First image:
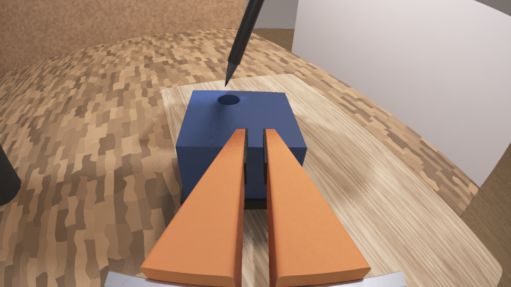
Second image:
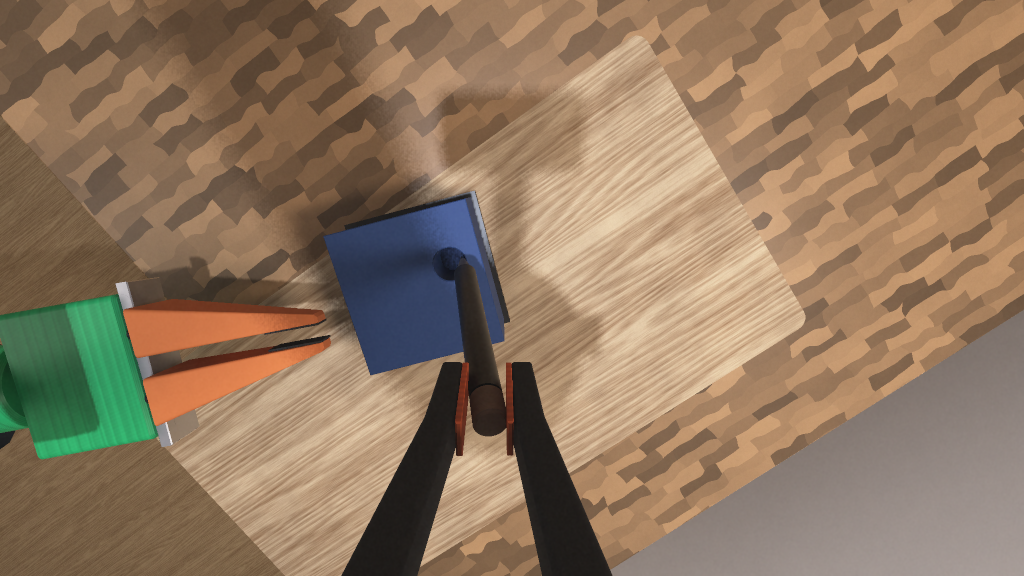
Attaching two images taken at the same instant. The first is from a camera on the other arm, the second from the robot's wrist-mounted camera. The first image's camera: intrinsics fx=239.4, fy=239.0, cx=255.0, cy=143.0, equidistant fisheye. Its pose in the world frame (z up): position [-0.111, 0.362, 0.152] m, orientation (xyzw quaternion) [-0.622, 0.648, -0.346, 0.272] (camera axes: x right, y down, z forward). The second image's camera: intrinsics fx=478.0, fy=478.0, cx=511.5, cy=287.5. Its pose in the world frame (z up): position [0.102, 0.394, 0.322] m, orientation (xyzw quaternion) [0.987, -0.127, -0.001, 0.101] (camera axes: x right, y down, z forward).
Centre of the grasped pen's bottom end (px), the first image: (225, 86)
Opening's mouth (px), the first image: (228, 99)
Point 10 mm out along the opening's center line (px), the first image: (228, 88)
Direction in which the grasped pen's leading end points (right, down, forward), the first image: [-0.35, 0.79, 0.50]
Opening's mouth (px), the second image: (450, 264)
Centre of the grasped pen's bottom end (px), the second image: (462, 256)
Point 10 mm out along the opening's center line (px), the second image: (448, 267)
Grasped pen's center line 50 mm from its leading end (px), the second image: (469, 300)
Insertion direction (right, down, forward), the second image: [-0.02, -0.20, 0.98]
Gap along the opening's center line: 7.8 mm
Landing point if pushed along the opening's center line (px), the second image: (463, 254)
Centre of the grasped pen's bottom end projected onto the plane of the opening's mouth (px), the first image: (225, 94)

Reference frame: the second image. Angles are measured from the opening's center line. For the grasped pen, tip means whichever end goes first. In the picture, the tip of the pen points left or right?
left

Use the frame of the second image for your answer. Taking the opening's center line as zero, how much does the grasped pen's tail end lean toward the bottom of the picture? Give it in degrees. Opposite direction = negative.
15

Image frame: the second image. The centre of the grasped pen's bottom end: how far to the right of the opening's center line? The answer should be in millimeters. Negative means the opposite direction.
7.4

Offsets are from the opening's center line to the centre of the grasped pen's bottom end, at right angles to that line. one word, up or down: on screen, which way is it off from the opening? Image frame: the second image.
up

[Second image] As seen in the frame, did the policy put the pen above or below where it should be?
Above

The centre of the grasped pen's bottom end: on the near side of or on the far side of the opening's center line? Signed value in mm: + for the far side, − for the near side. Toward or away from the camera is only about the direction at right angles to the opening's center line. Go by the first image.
8.5
